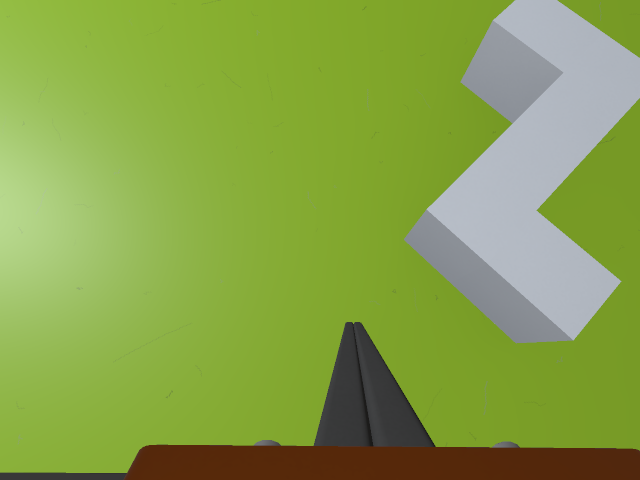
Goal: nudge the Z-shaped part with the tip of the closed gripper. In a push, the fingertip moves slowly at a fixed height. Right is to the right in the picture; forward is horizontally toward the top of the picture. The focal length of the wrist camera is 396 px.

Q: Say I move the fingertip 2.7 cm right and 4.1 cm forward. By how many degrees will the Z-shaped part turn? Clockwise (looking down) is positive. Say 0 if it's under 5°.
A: 8

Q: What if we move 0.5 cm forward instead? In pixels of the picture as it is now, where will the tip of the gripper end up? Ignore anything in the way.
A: (352, 317)

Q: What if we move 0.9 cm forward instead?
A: (352, 303)
